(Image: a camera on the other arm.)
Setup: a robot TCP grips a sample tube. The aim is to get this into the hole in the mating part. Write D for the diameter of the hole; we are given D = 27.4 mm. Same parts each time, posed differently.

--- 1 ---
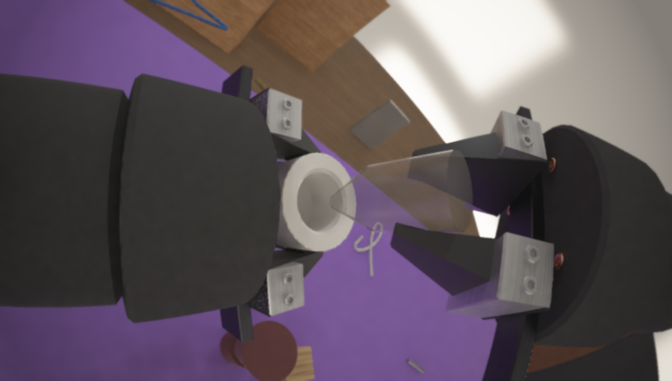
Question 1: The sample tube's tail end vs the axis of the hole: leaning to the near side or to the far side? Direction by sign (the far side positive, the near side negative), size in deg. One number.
-0.2

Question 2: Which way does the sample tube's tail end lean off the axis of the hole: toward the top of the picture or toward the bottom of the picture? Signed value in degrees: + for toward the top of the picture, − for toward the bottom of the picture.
-0.3

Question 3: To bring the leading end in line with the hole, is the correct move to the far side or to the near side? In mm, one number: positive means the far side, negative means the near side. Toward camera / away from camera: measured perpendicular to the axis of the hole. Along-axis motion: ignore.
0.0

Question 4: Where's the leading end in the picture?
[334, 201]

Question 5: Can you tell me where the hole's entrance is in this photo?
[323, 201]

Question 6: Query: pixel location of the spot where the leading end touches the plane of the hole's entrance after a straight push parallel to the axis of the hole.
[324, 202]

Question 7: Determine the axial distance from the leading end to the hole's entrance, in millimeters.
6.9

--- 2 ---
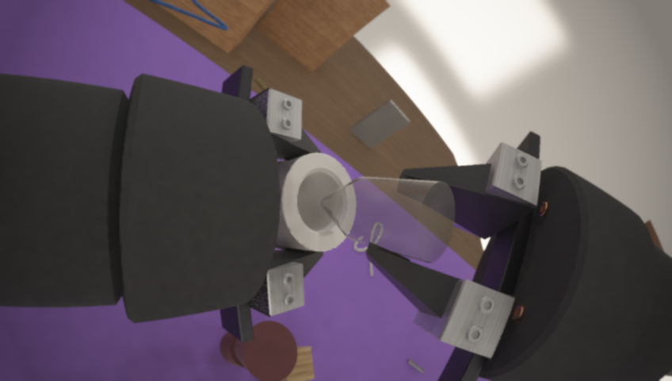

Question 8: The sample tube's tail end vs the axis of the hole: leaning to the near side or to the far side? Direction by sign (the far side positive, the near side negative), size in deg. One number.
-5.2

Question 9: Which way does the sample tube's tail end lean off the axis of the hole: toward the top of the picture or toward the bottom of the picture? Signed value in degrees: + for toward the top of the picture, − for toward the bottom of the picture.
-9.7

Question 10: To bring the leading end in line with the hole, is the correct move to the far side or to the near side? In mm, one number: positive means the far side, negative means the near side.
-0.9

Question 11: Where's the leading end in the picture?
[326, 202]

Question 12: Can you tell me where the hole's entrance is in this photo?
[323, 201]

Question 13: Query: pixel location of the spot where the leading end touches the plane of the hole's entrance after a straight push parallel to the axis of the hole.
[325, 202]

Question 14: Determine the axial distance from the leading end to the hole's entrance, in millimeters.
0.7

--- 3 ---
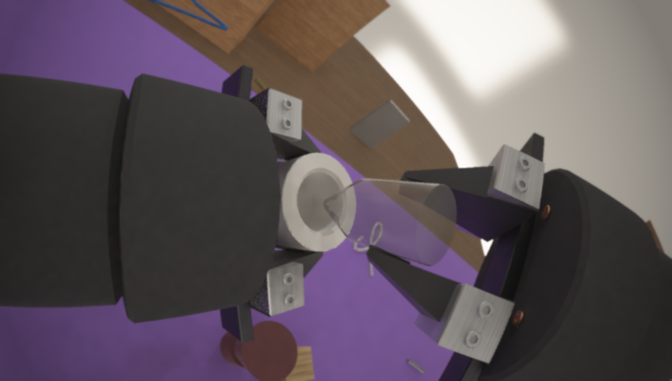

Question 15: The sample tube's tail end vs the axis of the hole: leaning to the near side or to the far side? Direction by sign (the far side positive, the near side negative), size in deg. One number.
-6.6

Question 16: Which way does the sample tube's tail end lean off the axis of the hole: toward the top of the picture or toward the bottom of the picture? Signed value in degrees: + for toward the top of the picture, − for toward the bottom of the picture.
-10.0

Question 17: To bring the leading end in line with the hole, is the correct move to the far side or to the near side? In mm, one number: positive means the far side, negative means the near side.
-1.7

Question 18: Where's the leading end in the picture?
[328, 203]

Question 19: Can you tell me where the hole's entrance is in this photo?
[323, 201]

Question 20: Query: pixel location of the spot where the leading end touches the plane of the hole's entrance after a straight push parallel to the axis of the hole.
[327, 204]

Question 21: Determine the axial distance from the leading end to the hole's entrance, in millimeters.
1.3

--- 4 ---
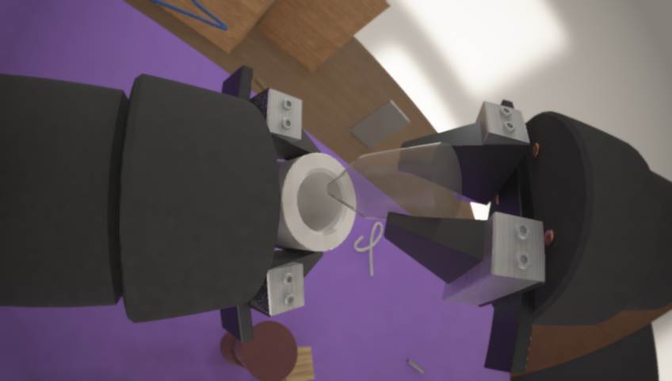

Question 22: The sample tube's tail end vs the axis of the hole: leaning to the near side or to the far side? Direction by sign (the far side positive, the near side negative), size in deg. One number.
-2.5

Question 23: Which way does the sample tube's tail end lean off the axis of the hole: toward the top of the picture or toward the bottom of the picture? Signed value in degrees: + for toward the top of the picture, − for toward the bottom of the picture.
-3.0

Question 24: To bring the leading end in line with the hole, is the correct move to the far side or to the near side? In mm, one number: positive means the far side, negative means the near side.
-3.3

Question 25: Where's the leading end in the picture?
[331, 189]

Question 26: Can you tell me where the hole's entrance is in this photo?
[323, 201]

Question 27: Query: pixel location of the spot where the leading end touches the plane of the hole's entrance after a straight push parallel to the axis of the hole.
[327, 189]

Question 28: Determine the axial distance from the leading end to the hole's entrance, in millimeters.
2.7

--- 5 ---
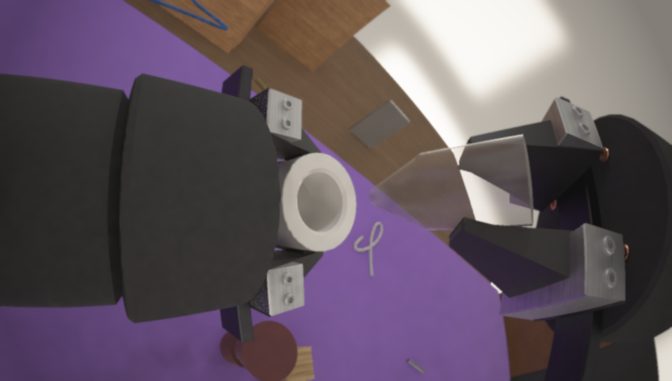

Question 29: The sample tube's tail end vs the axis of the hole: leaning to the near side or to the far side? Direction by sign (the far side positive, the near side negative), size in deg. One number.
0.0

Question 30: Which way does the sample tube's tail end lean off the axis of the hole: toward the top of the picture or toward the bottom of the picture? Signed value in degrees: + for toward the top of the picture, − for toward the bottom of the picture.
0.0

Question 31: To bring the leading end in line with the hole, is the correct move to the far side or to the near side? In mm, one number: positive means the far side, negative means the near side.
0.0

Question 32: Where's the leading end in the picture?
[374, 196]

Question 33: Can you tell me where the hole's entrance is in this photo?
[323, 201]

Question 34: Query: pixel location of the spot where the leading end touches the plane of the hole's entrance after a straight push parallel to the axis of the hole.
[323, 201]

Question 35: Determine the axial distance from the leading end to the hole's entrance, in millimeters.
28.1

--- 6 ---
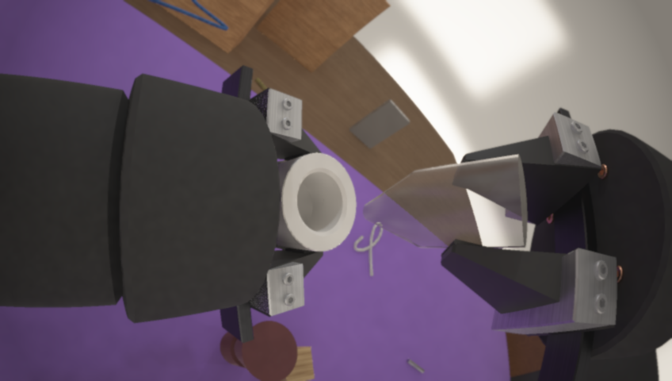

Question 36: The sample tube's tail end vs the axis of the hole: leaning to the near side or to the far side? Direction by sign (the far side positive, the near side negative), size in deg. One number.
0.0

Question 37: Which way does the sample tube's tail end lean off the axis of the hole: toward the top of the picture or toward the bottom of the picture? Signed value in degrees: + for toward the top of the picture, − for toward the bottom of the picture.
0.0

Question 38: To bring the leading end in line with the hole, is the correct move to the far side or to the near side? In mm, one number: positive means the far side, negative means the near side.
1.7

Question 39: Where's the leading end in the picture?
[368, 211]

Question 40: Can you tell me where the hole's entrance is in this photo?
[323, 201]

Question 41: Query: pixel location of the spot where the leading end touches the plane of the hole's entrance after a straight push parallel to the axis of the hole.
[321, 214]

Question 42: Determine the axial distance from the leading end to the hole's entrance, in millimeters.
26.0

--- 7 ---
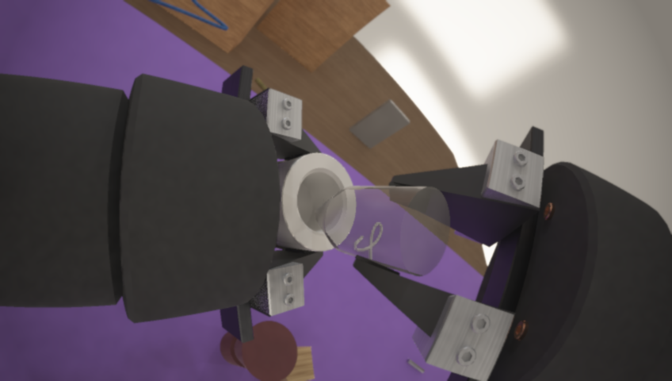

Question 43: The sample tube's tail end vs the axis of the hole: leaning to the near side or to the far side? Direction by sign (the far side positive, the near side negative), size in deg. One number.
-8.7

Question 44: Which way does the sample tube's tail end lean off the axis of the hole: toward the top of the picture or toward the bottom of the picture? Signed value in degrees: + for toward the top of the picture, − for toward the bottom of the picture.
-6.5

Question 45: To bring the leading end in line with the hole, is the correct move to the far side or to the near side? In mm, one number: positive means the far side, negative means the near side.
3.7

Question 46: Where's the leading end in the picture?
[320, 214]

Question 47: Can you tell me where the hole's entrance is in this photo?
[323, 201]

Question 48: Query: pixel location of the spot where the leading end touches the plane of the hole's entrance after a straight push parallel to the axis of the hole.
[318, 214]

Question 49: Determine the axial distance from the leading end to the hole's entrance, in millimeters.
1.1

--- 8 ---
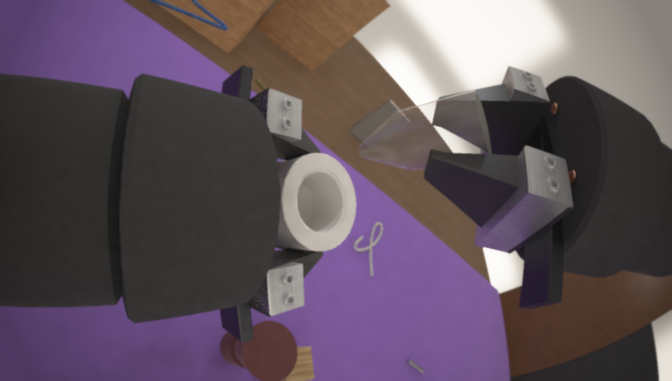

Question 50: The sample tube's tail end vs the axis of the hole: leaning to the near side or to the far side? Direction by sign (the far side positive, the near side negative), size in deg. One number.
4.9

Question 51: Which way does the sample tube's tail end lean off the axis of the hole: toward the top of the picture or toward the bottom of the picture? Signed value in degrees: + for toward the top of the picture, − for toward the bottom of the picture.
0.4

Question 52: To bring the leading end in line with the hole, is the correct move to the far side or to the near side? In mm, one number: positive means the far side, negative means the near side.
-16.4

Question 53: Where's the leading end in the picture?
[362, 151]

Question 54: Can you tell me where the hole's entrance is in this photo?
[323, 201]

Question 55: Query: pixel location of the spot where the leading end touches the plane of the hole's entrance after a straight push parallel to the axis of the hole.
[340, 156]

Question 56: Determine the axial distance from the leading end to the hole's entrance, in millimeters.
13.8
